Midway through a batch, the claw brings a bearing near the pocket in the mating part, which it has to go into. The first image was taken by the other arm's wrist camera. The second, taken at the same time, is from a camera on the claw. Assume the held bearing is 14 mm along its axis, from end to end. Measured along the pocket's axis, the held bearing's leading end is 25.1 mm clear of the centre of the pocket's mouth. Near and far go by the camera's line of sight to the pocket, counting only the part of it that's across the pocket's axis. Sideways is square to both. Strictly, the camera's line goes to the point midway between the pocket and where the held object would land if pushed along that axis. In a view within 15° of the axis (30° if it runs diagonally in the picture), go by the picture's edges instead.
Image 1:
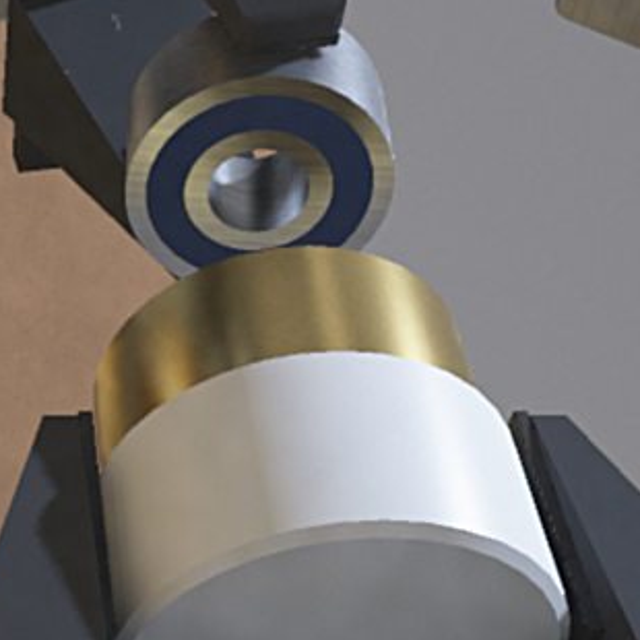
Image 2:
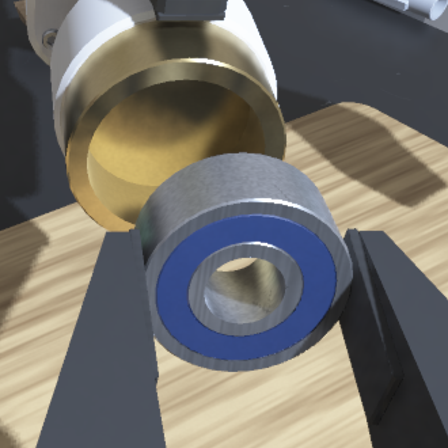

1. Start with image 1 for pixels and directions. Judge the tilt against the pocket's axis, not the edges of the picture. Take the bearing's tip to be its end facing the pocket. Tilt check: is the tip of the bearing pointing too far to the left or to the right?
left
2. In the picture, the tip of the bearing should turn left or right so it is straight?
right
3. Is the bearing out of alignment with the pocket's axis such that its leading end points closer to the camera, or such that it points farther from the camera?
closer
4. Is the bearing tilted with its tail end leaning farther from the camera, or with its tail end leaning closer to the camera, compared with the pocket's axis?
farther
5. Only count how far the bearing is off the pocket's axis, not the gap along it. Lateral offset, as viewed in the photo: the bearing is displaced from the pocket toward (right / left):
Right
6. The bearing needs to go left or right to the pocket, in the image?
Left
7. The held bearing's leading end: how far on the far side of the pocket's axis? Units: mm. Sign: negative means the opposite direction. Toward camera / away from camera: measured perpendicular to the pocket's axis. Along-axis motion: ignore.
-4.3
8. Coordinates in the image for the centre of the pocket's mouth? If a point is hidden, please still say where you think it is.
(273, 383)
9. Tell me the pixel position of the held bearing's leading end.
(258, 191)
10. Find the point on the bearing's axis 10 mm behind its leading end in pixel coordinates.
(254, 139)
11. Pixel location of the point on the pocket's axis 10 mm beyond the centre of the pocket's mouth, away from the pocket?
(259, 317)
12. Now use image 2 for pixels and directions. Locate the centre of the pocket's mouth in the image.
(174, 158)
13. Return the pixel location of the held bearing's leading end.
(229, 240)
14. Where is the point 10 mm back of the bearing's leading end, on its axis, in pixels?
(239, 275)
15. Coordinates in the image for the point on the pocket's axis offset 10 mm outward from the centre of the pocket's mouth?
(182, 191)
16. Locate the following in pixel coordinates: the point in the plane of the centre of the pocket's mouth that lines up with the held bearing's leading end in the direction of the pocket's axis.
(205, 153)
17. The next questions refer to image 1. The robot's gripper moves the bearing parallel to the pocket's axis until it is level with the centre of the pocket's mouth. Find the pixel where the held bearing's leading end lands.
(293, 348)
